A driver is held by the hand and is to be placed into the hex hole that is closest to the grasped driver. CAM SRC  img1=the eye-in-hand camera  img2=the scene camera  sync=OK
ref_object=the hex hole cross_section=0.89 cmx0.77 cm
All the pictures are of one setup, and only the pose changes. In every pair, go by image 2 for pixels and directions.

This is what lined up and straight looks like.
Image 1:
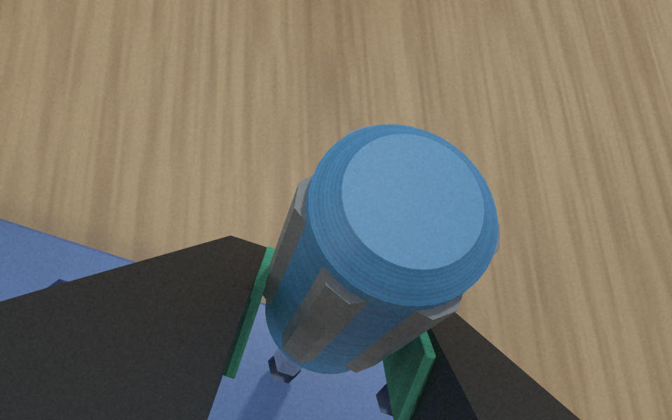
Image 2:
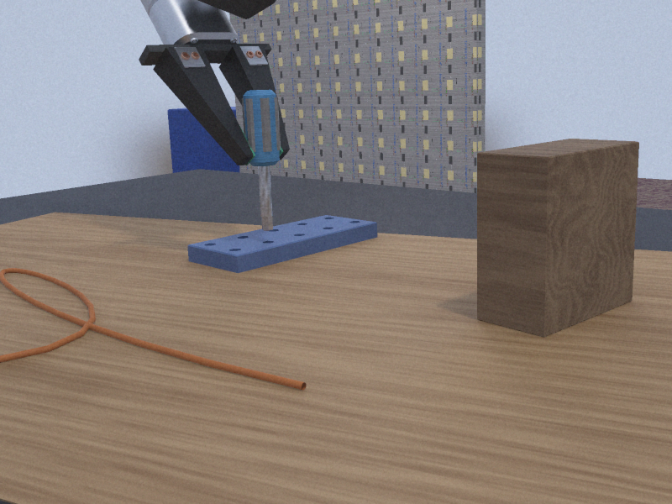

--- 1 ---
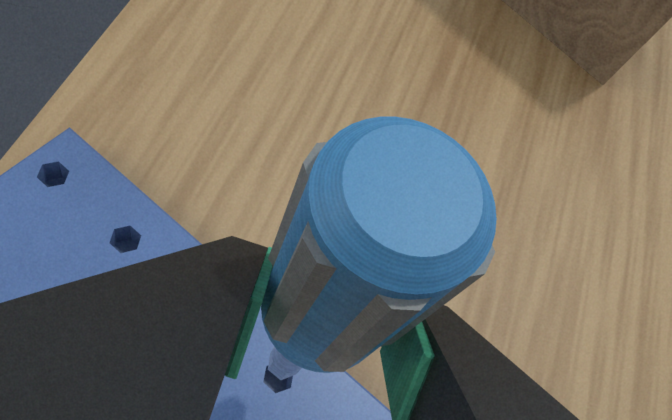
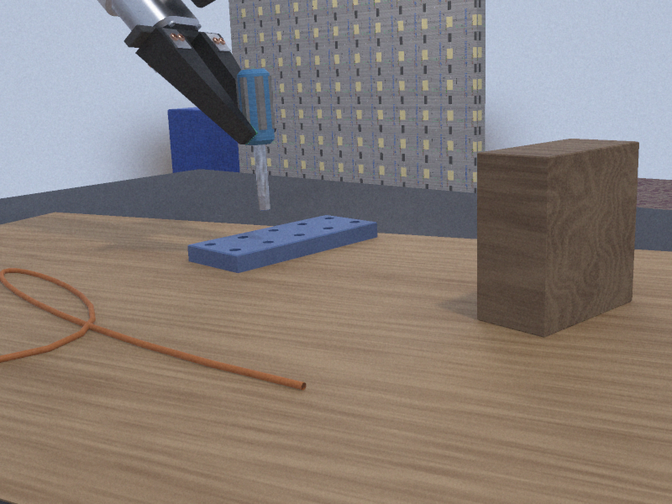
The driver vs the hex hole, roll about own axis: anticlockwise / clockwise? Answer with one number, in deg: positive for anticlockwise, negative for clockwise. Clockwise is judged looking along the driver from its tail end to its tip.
2

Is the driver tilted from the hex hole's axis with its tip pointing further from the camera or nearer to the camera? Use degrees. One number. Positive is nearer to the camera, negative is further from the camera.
2

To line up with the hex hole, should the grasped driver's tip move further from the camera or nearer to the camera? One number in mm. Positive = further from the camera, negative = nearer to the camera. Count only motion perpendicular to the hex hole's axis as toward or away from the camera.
-3

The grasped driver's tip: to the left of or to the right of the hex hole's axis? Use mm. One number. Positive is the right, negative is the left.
-1

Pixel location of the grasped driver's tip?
[264, 209]

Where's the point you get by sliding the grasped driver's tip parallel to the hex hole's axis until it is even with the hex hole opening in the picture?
[266, 241]

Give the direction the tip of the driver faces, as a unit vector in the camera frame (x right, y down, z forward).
[0.07, 0.98, 0.19]

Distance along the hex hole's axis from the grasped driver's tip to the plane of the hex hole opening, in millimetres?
22 mm

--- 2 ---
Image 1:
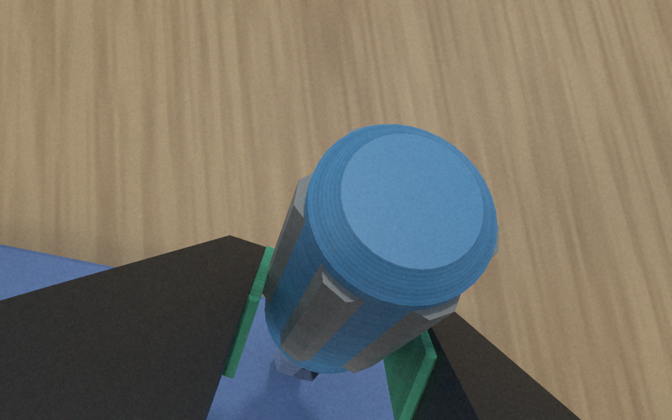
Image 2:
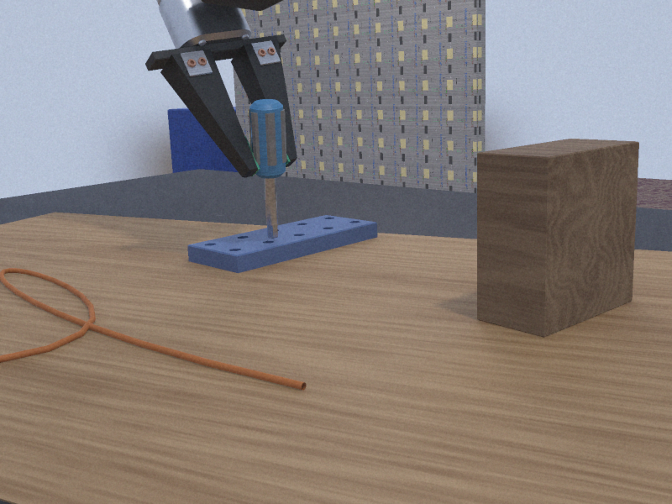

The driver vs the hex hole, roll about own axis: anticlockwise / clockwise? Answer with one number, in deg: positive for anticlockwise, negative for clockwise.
-7

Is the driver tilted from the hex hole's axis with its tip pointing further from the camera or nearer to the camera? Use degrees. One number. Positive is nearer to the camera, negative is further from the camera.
-11

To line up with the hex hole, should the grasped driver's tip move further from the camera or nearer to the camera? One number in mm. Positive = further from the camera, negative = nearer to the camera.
-3

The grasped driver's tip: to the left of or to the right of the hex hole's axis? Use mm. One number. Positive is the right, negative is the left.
3

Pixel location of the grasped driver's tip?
[272, 236]

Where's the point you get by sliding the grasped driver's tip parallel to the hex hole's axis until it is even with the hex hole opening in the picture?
[273, 240]

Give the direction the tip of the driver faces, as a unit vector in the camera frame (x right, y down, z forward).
[0.01, 0.92, 0.40]

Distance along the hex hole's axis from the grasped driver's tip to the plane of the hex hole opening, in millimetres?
3 mm
